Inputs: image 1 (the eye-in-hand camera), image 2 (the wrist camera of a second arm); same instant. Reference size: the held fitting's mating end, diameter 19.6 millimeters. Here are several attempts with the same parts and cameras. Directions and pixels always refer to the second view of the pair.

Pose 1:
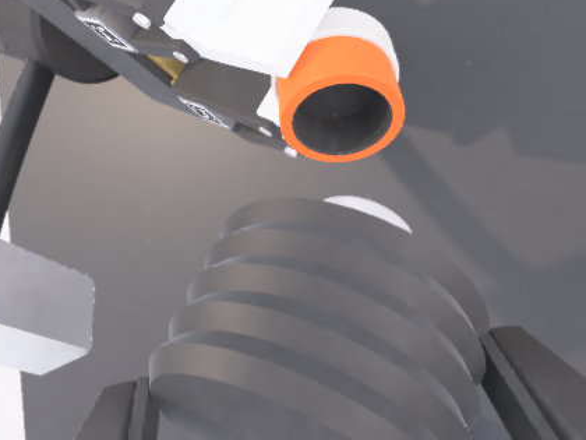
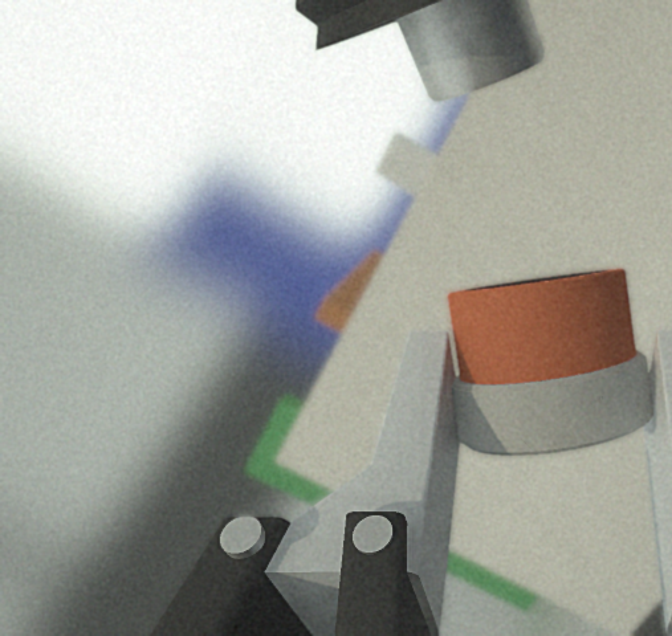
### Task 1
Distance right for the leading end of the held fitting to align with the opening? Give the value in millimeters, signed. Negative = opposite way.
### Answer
2.9

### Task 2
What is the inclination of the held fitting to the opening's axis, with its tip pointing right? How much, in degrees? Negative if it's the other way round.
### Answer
13

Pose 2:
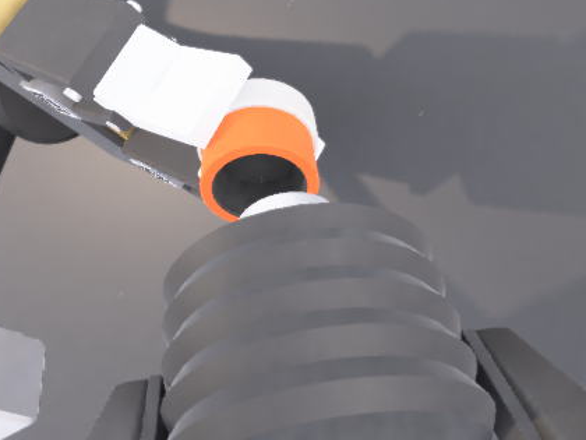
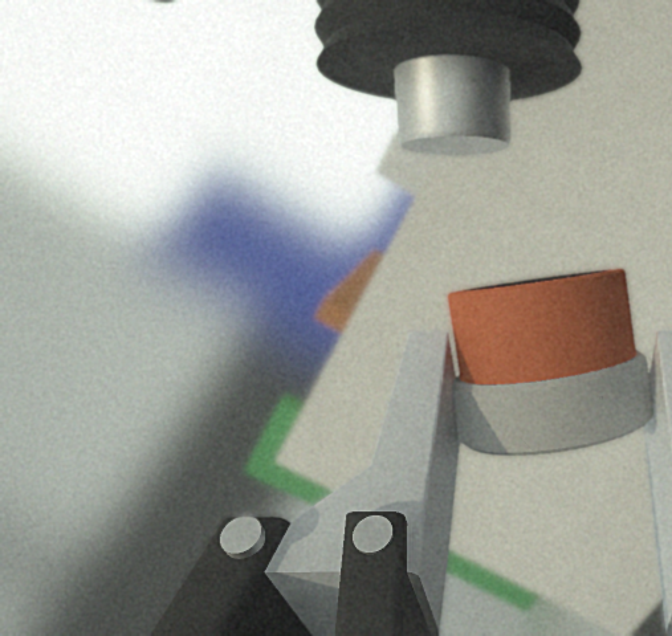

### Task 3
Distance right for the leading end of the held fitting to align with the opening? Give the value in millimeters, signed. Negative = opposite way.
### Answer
10.0

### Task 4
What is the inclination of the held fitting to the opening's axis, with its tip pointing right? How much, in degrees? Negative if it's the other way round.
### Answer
-6

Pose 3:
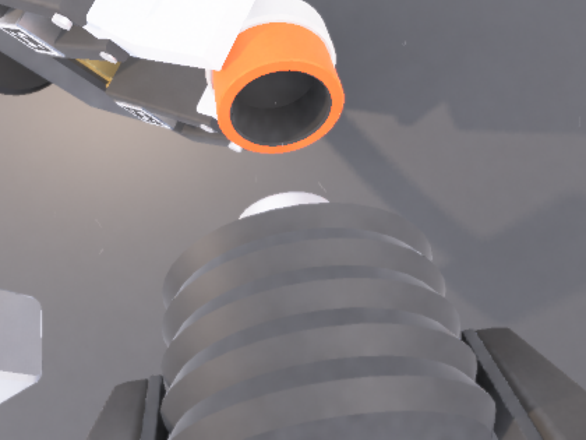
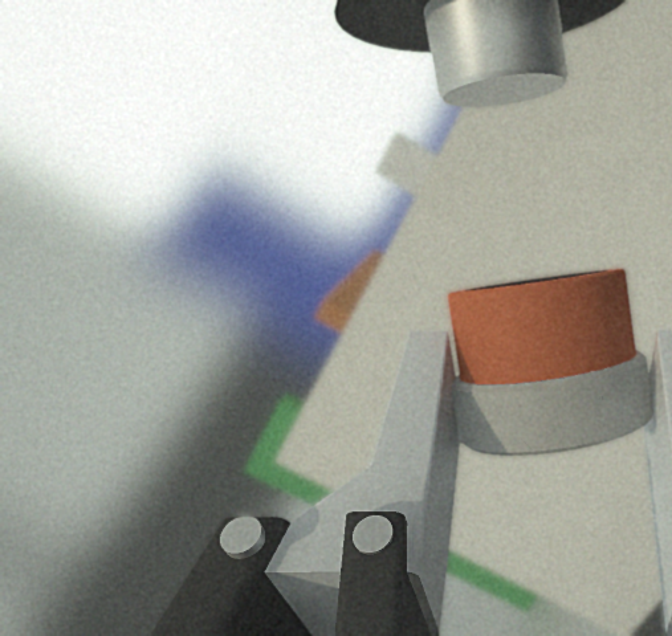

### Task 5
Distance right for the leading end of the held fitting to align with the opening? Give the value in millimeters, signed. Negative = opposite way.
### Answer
0.8

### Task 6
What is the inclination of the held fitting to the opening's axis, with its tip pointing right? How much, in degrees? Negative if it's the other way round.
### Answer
1

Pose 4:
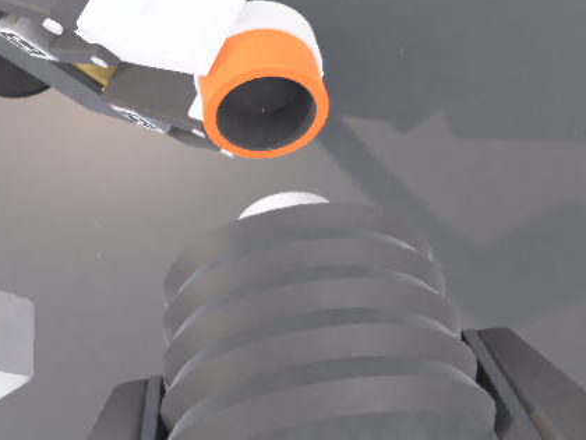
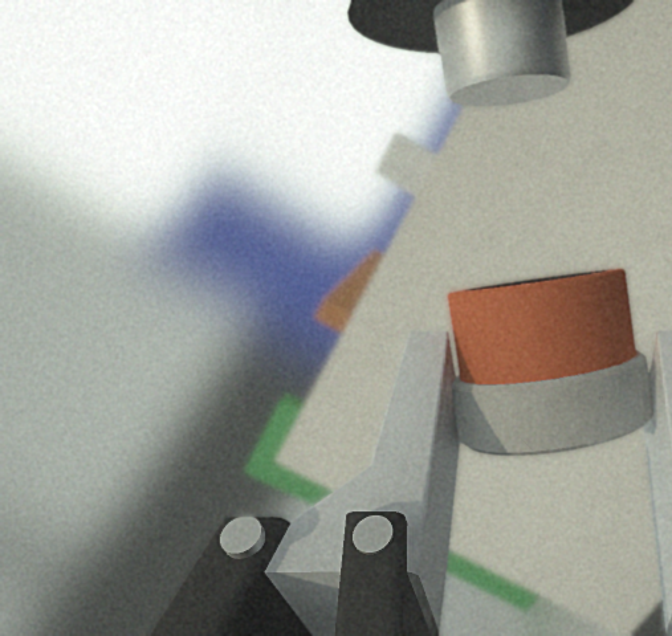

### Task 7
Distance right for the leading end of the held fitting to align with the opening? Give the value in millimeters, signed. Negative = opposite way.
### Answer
0.0

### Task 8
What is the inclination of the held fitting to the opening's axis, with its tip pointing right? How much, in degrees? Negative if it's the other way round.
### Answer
0
